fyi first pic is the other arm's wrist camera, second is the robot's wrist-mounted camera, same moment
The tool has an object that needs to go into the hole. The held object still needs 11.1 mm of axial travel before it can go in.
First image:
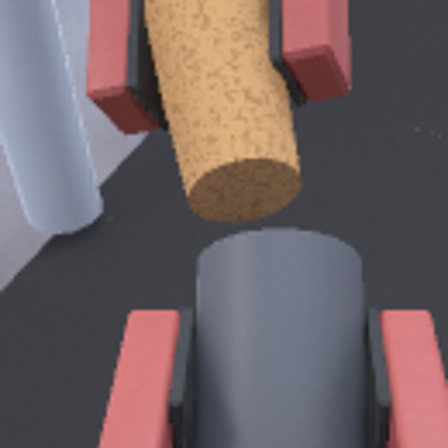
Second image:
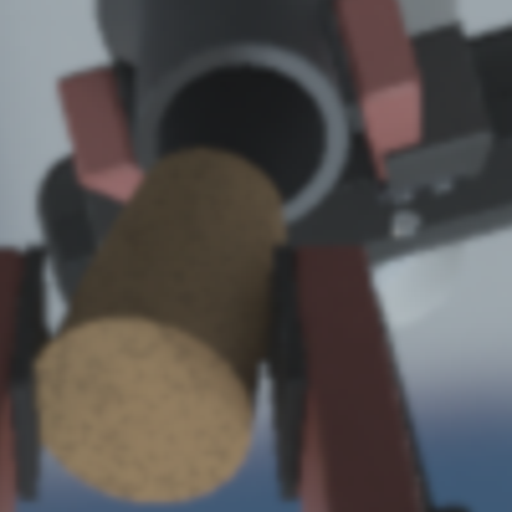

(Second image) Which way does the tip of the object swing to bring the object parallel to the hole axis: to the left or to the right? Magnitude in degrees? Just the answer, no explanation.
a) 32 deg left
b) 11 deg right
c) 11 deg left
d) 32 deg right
c
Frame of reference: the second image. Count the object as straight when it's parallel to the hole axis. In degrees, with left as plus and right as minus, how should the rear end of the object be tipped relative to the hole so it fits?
-11°
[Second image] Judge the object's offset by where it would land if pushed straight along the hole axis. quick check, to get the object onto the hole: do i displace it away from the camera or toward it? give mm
toward the camera, 3.8 mm
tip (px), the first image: [245, 191]
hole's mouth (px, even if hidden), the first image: [279, 263]
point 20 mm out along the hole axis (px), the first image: [279, 150]
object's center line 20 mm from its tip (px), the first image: [223, 88]
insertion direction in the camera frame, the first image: [0.00, 0.95, -0.30]
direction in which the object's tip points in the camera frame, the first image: [0.19, 0.91, -0.36]
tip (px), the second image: [207, 219]
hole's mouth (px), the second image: [241, 142]
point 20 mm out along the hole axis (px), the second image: [250, 228]
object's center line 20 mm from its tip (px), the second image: [174, 314]
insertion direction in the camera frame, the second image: [-0.01, -0.58, 0.82]
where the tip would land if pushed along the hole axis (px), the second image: [204, 173]
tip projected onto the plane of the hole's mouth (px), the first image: [244, 256]
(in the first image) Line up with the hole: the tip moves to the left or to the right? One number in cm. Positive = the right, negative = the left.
0.55
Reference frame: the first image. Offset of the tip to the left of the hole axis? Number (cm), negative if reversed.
0.55
